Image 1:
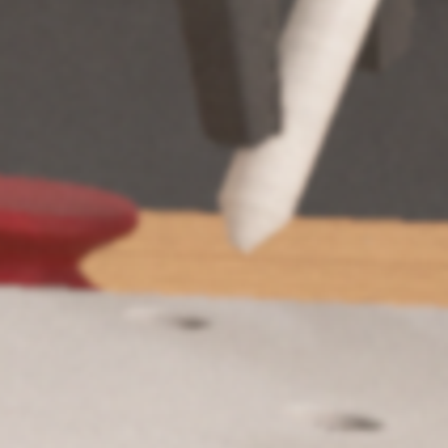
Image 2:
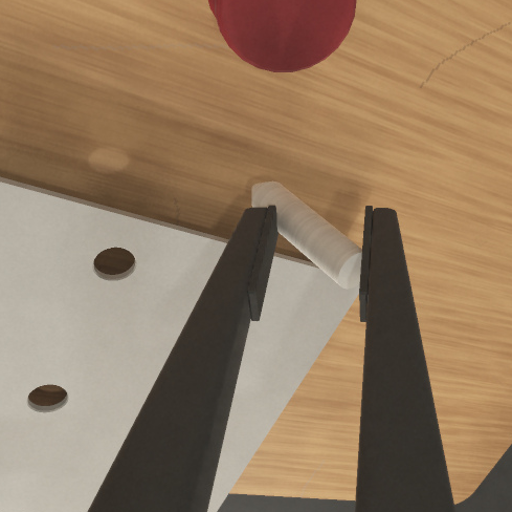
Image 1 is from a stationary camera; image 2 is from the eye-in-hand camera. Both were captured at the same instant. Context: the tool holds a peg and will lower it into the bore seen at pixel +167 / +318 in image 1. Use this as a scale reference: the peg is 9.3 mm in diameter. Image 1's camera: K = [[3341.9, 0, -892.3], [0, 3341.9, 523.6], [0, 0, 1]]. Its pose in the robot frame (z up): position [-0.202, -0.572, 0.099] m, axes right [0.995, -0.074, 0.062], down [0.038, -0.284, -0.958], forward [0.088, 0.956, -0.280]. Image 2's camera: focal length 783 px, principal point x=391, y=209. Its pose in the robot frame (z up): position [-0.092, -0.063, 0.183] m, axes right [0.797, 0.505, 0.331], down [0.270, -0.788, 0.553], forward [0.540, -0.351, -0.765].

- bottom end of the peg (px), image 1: x=238, y=248
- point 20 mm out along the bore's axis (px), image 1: x=192, y=158
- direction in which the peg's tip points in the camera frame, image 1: [-0.35, 0.93, 0.07]
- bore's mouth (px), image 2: x=114, y=264
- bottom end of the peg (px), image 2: x=256, y=188
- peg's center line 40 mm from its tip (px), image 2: x=353, y=269
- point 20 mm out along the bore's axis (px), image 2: x=119, y=315
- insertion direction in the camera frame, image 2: [-0.33, -0.55, 0.76]
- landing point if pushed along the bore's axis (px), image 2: x=253, y=182
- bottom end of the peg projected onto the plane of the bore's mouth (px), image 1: x=235, y=268
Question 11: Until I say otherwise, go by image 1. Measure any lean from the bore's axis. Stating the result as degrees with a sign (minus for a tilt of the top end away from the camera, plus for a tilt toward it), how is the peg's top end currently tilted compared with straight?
-17°
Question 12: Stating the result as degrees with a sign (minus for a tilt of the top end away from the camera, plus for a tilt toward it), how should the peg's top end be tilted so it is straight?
+17°
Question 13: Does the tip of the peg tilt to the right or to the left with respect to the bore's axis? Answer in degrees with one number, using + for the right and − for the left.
-12
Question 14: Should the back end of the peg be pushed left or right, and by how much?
Left, 12°
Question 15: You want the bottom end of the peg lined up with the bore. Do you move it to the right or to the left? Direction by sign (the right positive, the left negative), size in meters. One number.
-0.0073
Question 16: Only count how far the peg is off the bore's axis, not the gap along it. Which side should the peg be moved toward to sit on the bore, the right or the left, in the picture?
left
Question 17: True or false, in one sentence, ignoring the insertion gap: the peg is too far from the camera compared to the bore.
True, it is too far from the camera.
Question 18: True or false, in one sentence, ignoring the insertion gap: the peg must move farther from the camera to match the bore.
False, it must not move farther from the camera.
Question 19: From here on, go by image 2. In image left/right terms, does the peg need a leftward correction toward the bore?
Yes
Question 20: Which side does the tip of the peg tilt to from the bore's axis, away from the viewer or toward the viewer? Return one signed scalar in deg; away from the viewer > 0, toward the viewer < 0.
-2
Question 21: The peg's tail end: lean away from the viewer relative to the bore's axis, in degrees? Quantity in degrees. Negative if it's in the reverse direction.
2
